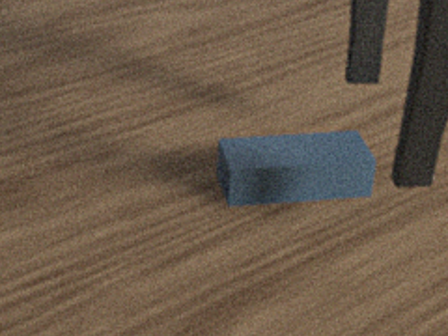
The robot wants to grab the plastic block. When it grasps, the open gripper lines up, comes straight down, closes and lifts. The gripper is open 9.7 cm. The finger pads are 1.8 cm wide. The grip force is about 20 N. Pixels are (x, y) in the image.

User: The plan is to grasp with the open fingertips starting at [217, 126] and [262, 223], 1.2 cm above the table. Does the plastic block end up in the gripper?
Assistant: Yes.
